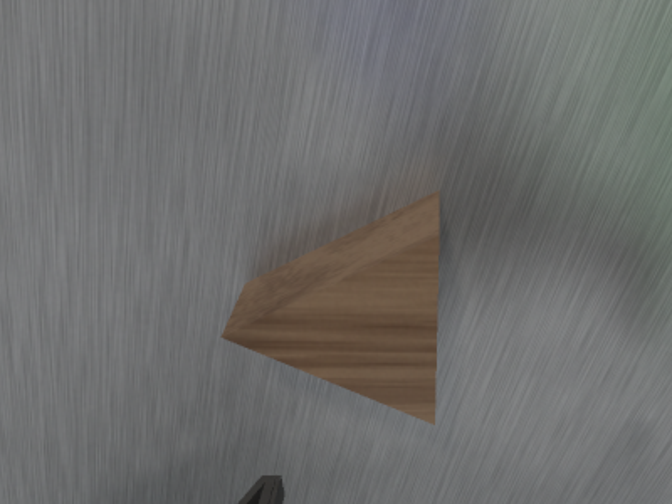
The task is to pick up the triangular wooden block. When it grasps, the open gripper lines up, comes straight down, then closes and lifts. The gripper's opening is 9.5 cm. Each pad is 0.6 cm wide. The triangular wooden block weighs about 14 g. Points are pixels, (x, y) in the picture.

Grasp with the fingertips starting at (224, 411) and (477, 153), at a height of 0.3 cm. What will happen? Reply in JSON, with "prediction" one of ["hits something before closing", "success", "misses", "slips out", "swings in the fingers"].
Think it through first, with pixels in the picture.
Way in: clear.
The fingers overlap it by 1.7 cm from their tips.
Width at the pads: 4.5 cm
Once gripped, the pads press on it about 5° from head-on.
Weight: about 14 g
Center of mass: (369, 310), 1.0 cm horizontally from the middle of where it's gripped
The pads can hold that.
Answer: {"prediction": "success"}
